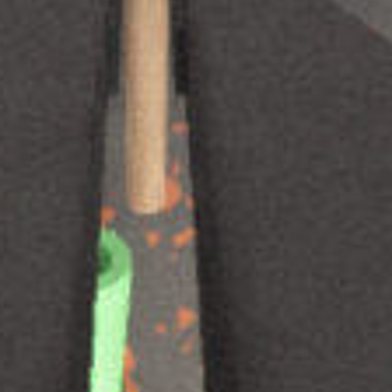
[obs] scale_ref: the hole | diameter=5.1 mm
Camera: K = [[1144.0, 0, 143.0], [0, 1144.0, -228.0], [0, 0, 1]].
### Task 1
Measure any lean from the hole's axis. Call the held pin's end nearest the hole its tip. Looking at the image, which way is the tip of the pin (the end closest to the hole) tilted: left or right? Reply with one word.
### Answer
right
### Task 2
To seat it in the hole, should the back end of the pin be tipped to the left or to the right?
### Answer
right
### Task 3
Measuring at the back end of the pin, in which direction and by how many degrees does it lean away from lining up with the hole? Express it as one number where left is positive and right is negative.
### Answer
+4°
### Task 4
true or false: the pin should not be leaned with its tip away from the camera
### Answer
true
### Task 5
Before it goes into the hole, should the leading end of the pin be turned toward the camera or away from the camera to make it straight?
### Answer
toward
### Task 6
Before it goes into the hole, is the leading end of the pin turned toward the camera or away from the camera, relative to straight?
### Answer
away
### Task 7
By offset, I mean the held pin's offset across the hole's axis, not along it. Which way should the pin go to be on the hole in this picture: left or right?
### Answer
left
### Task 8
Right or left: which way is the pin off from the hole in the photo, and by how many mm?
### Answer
Right, 6 mm
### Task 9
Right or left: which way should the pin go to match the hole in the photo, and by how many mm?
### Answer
Left, 6 mm
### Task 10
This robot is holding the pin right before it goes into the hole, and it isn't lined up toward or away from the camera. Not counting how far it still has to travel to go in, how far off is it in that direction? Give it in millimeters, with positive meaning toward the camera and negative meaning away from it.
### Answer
-3 mm
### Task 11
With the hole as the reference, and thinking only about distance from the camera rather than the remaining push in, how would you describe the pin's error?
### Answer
Further from the camera than the target
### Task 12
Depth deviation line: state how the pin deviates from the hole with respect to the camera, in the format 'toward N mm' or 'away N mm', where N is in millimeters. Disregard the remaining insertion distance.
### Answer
away 3 mm
